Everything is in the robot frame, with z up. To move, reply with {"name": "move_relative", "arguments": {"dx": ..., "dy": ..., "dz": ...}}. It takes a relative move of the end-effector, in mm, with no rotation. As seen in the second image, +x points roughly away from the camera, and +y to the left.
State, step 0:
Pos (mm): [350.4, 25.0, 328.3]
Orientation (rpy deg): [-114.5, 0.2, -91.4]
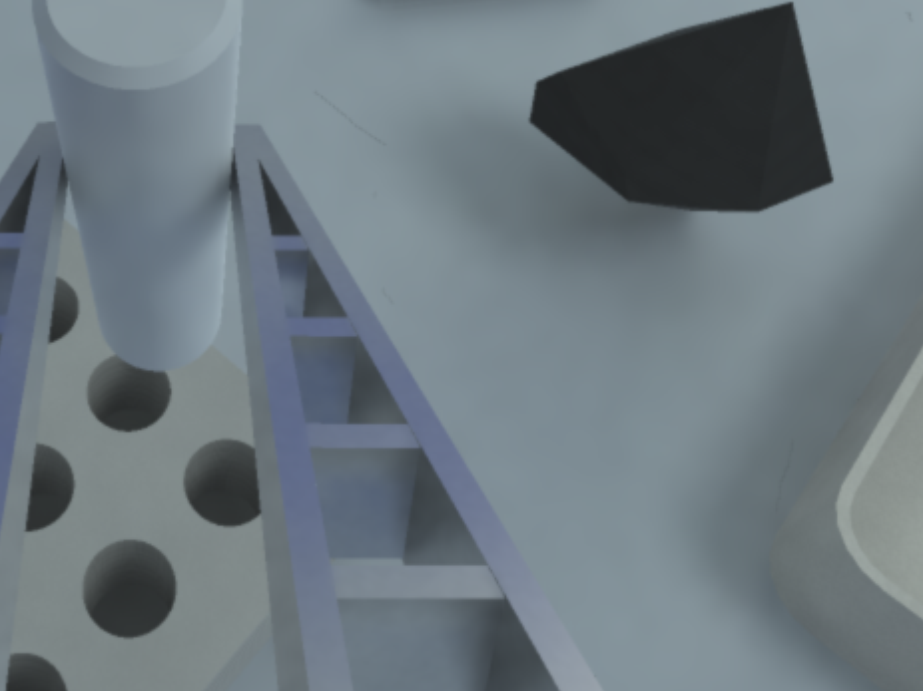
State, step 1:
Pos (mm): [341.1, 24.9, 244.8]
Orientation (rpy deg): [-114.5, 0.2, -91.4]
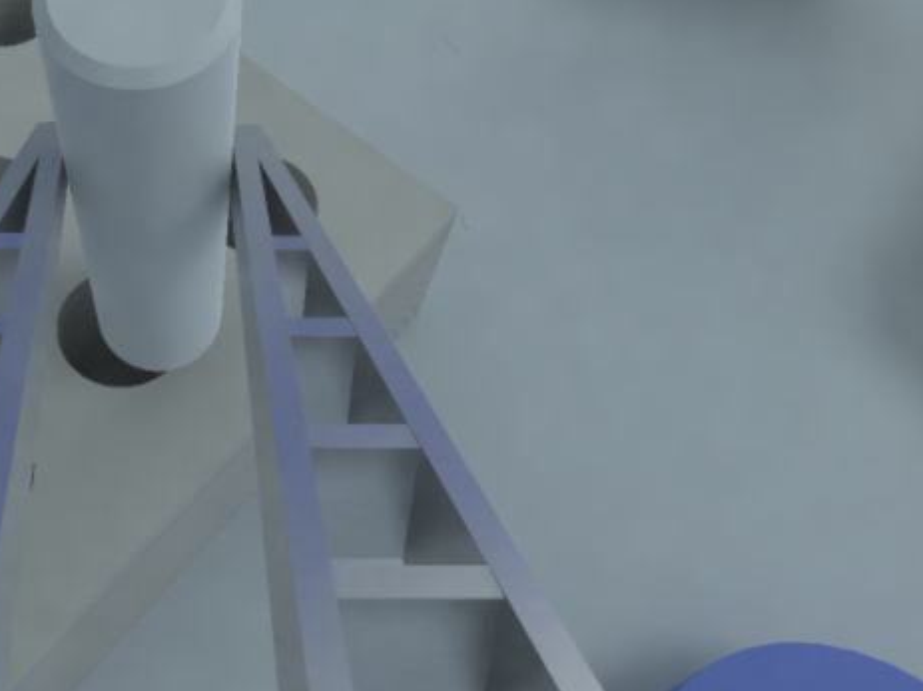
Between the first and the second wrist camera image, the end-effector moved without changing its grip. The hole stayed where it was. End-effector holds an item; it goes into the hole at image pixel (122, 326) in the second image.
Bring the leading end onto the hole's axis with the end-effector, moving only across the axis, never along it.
{"name": "move_relative", "arguments": {"dx": 0.4, "dy": 4.8, "dz": 0.0}}
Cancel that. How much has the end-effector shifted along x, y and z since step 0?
[-9.3, -0.1, -83.5]
